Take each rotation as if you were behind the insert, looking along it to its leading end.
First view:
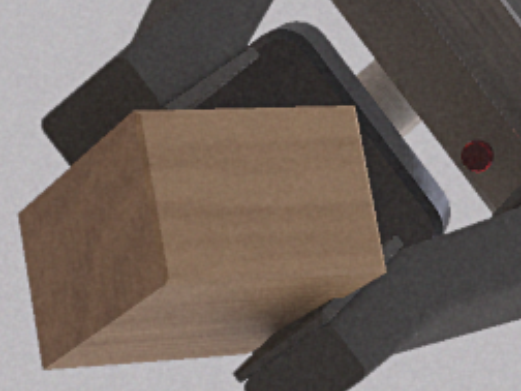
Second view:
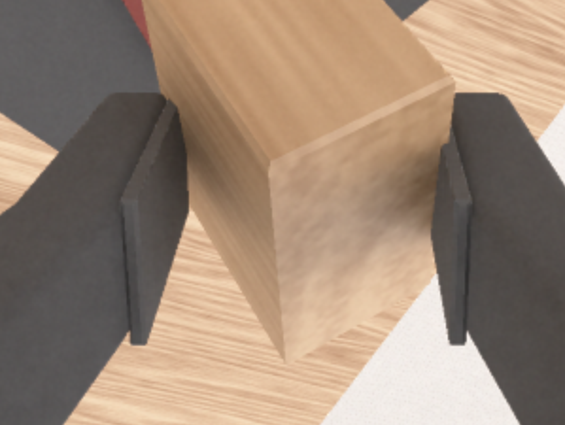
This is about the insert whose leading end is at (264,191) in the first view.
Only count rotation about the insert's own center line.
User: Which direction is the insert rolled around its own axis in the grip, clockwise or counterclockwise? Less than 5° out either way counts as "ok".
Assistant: counterclockwise
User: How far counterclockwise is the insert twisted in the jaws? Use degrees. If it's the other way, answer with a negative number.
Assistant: 31
